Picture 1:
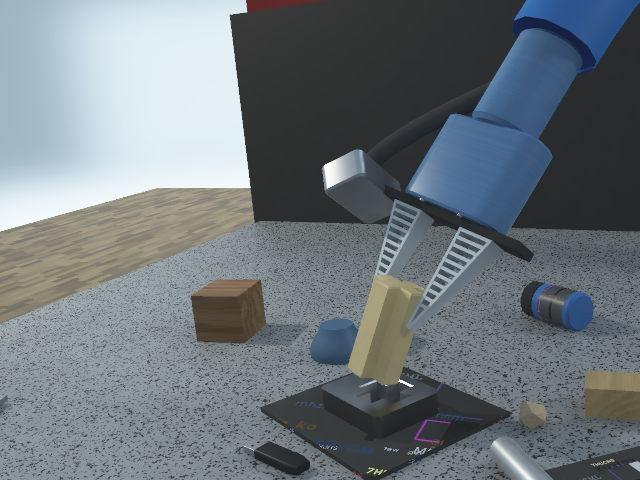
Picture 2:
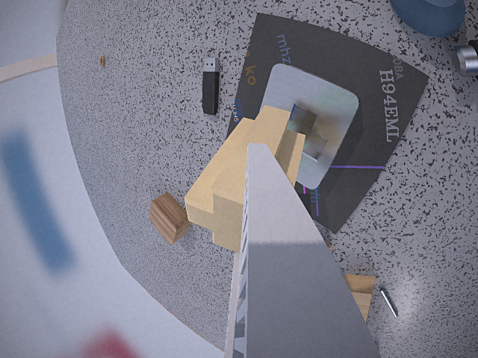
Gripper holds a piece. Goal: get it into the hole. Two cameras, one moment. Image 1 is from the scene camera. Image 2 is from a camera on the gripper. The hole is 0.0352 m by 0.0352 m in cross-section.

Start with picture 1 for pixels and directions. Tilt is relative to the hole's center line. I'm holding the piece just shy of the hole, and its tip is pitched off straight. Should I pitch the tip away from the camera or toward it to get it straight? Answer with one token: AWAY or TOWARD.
AWAY

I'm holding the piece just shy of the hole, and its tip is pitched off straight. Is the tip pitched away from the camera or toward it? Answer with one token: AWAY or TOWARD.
TOWARD

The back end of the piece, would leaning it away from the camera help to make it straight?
No

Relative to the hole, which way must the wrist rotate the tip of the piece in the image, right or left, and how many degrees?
Right, 21 degrees

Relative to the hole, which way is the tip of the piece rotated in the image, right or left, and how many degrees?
Left, 21 degrees

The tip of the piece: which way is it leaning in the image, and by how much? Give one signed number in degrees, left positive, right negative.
21°

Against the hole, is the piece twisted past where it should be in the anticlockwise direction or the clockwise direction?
anticlockwise

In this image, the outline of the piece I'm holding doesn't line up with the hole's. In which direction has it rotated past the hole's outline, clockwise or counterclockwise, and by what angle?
Counterclockwise, 3°.

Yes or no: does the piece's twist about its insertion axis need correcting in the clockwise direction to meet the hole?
Yes

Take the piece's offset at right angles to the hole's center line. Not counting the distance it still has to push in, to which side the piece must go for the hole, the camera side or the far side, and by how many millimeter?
To the far side, 4.9 mm.

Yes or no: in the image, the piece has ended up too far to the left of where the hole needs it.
Yes
